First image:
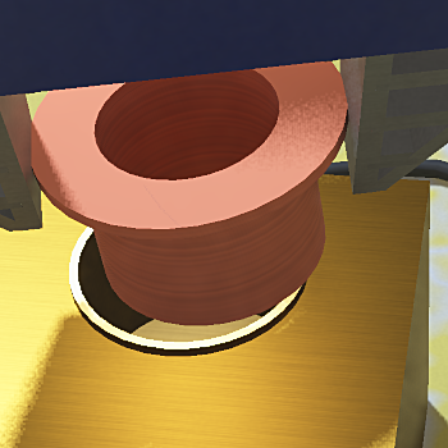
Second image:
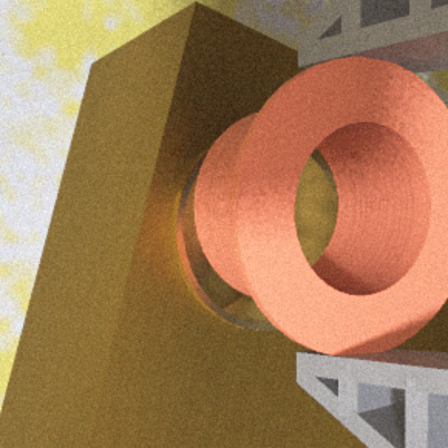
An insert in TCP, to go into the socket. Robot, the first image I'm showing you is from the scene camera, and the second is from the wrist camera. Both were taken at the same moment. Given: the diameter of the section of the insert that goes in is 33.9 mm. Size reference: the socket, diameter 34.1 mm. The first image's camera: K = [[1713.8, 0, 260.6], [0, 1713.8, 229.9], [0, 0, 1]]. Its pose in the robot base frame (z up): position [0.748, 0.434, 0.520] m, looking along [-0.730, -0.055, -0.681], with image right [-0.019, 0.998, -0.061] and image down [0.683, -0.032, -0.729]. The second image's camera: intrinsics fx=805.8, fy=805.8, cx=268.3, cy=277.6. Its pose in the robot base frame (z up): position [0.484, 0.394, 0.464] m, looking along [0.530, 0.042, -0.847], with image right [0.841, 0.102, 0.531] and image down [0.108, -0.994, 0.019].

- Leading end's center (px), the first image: [214, 244]
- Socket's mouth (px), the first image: [188, 260]
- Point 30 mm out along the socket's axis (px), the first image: [169, 107]
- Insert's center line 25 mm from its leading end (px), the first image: [186, 117]
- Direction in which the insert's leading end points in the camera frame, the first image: [0.14, 0.72, 0.68]
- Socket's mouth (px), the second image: [267, 230]
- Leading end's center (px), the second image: [278, 206]
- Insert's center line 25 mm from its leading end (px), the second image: [366, 209]
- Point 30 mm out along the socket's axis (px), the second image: [372, 223]
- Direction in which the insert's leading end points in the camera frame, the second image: [-0.53, -0.10, 0.85]
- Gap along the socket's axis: 3.2 mm
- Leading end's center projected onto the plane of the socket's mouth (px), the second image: [269, 207]
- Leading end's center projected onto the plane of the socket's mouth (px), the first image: [216, 259]
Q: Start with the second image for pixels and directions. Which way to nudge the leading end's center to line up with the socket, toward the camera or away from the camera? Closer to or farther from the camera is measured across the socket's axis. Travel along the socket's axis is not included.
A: Toward
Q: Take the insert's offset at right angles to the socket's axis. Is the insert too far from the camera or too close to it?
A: Too far from the camera, by 0.8 mm.
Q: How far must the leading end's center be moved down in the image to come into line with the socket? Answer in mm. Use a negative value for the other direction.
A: 4.1
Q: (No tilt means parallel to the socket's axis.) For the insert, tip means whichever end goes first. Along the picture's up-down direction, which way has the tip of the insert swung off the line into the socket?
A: Upward
